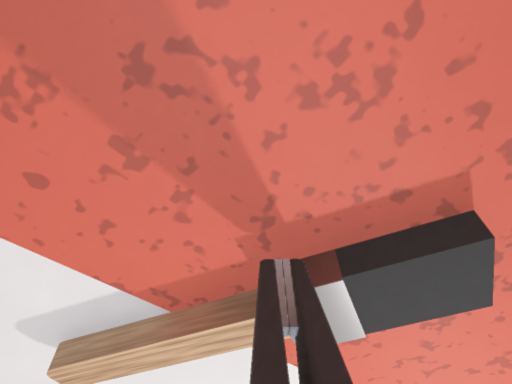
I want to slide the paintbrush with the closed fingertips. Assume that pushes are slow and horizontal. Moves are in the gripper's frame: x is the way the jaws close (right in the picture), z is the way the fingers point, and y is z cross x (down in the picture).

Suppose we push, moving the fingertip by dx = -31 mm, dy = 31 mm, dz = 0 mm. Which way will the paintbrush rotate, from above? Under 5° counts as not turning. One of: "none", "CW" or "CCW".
none

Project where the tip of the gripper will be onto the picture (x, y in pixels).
(193, 317)

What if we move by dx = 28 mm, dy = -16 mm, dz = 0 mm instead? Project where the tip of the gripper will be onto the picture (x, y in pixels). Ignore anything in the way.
(378, 226)

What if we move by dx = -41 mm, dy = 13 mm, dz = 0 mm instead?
(158, 287)
